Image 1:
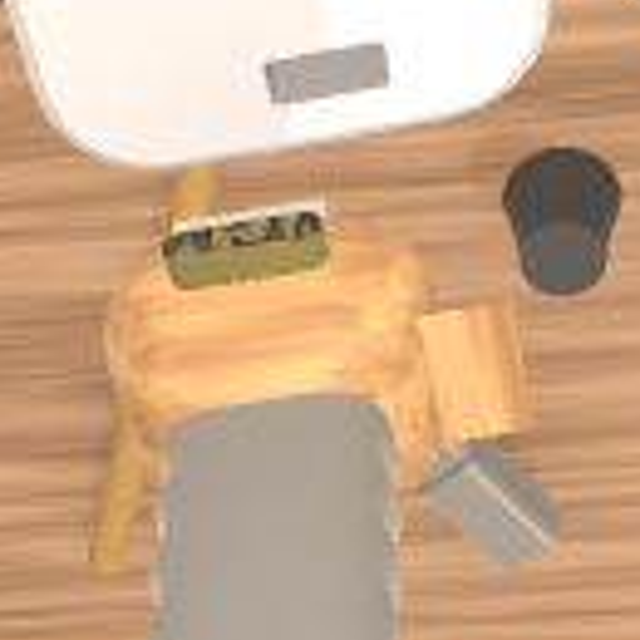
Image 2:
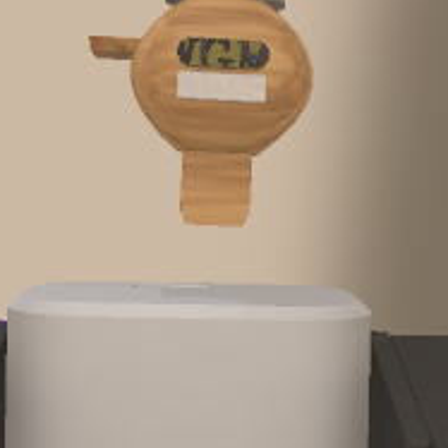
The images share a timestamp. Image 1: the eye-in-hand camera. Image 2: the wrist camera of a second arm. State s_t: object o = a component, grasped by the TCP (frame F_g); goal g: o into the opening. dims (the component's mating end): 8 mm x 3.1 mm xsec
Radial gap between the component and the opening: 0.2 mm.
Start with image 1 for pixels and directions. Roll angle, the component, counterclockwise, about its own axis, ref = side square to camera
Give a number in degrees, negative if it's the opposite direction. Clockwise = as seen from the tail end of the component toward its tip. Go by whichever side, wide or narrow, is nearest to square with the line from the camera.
13
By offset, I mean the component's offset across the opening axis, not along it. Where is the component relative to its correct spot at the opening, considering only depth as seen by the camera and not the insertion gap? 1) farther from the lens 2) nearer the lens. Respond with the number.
1
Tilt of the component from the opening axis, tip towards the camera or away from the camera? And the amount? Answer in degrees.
1° towards
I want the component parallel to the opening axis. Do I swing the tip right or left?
Left
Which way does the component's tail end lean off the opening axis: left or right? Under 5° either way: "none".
none
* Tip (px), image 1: [284, 219]
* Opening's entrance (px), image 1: [327, 76]
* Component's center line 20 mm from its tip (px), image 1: [280, 400]
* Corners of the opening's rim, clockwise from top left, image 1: [263, 65], [382, 43], [391, 87], [273, 109]
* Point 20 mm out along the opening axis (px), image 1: [337, 232]
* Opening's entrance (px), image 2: [171, 286]
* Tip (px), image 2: [213, 225]
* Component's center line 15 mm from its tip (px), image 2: [220, 96]
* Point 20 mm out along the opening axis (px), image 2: [175, 103]
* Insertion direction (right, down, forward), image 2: [-0.02, 1.00, 0.00]
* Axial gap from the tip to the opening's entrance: 6.5 mm
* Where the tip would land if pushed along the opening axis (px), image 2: [212, 281]
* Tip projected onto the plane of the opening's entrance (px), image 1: [283, 170]
